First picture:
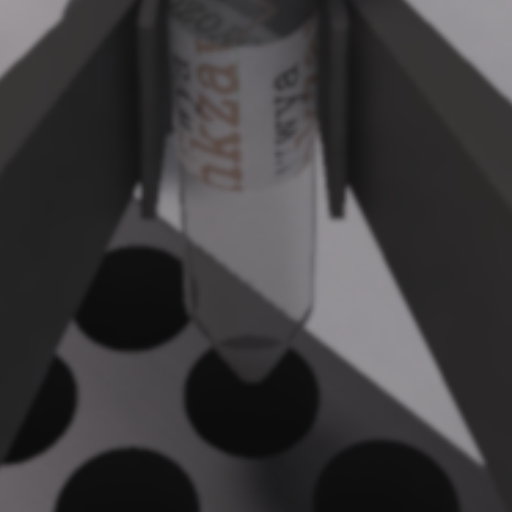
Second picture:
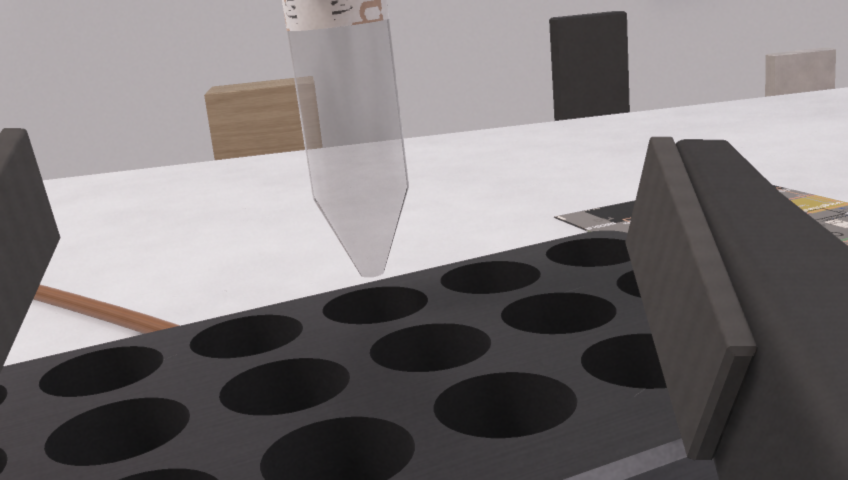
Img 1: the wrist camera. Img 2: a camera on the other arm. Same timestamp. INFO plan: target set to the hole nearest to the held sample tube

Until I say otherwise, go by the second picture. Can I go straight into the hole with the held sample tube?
Yes. It's lined up and straight, so push it straight in.
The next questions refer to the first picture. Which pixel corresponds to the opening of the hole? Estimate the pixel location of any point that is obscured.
(251, 394)
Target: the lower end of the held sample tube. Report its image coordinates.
(252, 368)
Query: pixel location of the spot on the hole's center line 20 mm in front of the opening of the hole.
(252, 313)
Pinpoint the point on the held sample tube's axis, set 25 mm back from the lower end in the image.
(249, 261)
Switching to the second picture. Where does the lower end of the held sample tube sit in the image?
(372, 273)
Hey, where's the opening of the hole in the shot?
(375, 304)
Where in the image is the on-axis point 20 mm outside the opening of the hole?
(364, 211)
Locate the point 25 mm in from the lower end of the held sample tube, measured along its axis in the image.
(356, 154)
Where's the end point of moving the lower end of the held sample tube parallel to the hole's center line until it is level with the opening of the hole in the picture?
(375, 304)
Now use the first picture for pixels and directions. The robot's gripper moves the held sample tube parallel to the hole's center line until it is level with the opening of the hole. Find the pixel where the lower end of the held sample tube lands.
(252, 395)
